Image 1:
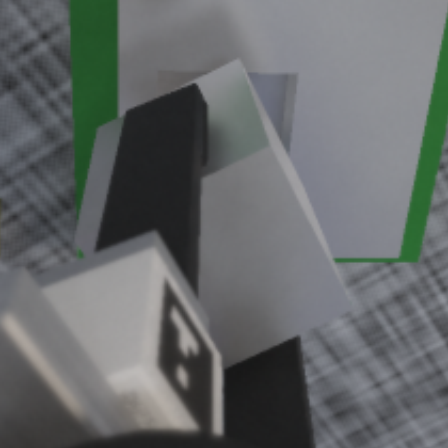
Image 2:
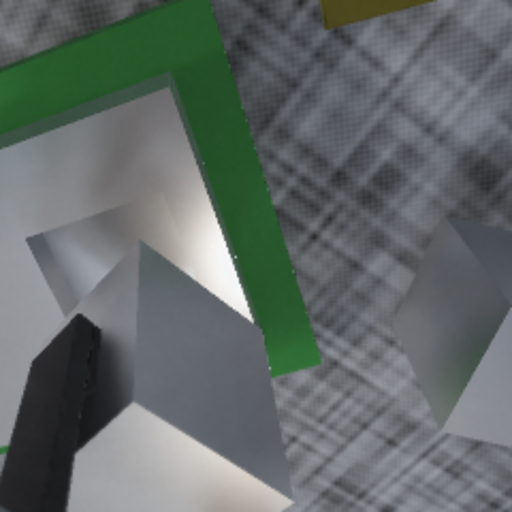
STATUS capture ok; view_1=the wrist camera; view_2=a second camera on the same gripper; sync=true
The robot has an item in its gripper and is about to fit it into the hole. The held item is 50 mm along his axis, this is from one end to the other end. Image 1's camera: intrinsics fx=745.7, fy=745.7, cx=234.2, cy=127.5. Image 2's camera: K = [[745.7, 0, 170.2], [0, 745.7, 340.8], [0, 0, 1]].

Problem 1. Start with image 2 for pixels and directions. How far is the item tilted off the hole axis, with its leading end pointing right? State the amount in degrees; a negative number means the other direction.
-3
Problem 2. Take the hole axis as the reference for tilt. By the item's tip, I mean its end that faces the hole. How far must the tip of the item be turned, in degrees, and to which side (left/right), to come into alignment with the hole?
3 degrees, right
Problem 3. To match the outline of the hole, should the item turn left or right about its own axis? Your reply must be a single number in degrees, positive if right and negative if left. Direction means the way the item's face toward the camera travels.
29
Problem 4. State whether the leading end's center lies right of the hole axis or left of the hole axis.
right
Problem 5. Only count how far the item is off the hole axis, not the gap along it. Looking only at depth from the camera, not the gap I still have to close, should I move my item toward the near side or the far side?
Toward the near side.
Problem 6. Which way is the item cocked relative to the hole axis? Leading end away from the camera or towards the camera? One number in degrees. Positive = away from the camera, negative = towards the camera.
-4
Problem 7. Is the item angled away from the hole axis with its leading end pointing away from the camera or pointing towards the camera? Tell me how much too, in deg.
towards, 4°
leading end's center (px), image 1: (203, 157)
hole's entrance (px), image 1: (224, 135)
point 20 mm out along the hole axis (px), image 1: (231, 173)
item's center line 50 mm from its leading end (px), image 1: (219, 275)
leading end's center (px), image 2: (150, 336)
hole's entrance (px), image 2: (120, 278)
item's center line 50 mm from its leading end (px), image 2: (148, 510)
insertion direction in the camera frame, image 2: [0.02, -0.53, 0.85]
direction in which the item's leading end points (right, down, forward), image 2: [-0.01, -0.60, 0.80]
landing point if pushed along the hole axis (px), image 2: (154, 289)
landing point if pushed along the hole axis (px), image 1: (198, 115)
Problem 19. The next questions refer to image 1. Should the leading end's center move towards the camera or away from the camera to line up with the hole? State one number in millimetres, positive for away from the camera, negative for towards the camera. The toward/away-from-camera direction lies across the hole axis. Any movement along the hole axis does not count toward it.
6.9
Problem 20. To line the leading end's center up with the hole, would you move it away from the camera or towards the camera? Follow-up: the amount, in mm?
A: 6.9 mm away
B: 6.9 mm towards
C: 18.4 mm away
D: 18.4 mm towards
A
